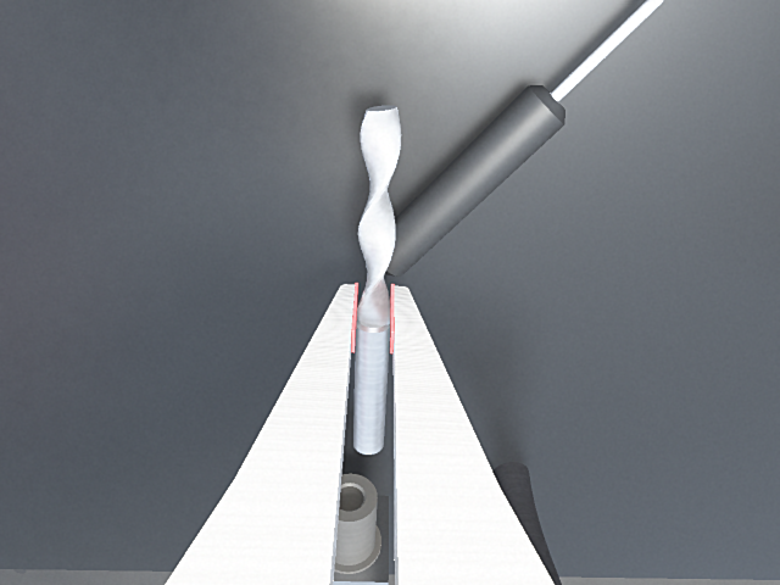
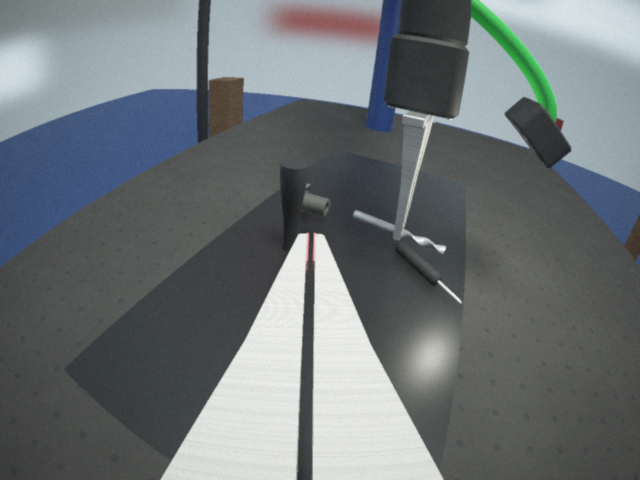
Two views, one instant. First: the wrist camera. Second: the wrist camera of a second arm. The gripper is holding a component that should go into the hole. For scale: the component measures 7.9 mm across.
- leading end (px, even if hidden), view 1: (368, 445)
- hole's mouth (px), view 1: (349, 496)
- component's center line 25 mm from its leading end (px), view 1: (371, 367)
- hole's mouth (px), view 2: (326, 207)
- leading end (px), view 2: (353, 214)
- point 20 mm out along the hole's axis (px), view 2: (347, 213)
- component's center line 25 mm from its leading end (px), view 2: (380, 224)
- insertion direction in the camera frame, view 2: [-0.91, -0.30, 0.29]
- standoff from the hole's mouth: 0.0275 m
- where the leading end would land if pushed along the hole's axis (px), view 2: (325, 205)
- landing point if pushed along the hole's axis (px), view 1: (366, 510)
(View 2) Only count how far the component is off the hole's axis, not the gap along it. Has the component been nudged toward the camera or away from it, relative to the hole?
Toward it
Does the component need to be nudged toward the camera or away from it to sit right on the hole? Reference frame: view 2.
Away from it
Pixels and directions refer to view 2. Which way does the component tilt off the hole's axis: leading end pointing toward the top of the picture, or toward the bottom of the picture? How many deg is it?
4.8° up
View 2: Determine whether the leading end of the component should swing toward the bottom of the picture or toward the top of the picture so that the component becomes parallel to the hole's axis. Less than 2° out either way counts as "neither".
down
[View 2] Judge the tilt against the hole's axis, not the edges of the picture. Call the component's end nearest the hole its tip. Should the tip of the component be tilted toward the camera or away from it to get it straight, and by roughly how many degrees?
Away from the camera, 2.5°
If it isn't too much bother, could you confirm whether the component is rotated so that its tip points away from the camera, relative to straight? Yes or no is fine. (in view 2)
No
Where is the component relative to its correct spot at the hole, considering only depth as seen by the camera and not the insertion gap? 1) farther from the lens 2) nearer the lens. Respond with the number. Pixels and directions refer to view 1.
2
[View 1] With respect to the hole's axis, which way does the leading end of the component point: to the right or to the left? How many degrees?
0.3° left
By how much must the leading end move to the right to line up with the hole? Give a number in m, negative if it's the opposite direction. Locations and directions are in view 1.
-0.0048
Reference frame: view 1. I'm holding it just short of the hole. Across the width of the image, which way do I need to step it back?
To the left.
